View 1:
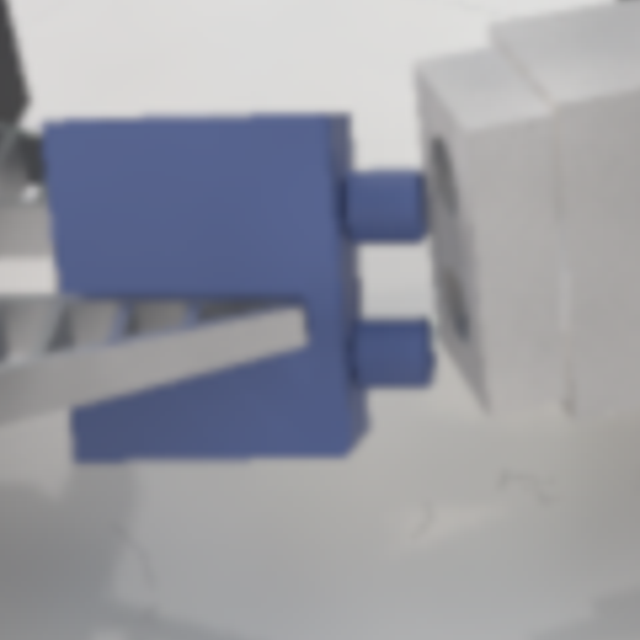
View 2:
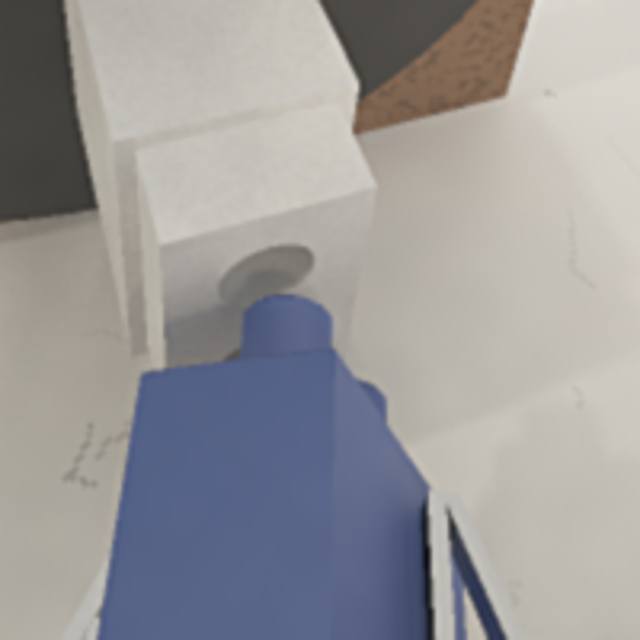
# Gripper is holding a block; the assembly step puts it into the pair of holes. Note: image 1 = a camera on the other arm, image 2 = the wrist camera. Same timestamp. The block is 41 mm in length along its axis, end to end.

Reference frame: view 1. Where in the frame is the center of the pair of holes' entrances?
(451, 242)

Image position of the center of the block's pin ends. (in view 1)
(428, 280)

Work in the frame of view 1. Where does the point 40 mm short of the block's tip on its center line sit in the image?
(83, 288)

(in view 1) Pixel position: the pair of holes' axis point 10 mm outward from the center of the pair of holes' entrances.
(368, 259)

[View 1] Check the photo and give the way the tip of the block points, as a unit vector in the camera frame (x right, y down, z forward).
[1.00, -0.02, -0.02]

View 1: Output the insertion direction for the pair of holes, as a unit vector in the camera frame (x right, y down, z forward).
[0.93, -0.25, 0.28]

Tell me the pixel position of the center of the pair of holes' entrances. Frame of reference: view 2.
(263, 319)

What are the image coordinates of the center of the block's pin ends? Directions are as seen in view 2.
(318, 355)

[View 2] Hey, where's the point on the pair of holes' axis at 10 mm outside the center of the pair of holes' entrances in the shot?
(296, 420)

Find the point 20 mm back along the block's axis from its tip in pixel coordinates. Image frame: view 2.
(310, 596)

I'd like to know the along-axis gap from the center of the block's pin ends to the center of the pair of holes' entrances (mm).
4 mm

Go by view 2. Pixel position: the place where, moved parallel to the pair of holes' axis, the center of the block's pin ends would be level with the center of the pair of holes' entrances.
(304, 316)

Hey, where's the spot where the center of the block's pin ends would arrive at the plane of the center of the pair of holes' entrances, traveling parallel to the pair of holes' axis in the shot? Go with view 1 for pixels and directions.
(463, 272)

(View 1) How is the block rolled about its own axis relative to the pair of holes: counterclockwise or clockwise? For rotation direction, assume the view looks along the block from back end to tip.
Counterclockwise

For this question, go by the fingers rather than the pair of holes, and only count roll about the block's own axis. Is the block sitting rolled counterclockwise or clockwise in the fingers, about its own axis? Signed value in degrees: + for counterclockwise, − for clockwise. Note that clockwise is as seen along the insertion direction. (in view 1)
+24

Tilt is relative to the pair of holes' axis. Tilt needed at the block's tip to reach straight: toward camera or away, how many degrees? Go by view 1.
Away, 19°

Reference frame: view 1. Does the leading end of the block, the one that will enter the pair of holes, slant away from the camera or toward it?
toward

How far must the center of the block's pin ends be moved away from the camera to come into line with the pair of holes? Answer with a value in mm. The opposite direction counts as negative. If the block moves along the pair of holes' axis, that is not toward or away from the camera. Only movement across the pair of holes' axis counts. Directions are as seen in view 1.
+3

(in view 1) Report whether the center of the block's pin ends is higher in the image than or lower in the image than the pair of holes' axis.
Lower

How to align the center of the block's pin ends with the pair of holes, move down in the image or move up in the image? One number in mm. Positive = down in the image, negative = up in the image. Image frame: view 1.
-4

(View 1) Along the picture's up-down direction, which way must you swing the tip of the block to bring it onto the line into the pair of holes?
Upward

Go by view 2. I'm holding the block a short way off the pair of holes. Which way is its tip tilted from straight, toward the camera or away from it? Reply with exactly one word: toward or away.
away

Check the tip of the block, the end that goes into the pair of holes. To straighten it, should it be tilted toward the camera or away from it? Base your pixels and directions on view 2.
Toward the camera

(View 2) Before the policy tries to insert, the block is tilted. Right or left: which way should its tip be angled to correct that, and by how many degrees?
Left, 21 degrees

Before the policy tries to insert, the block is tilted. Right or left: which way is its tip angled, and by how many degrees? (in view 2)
Right, 21 degrees
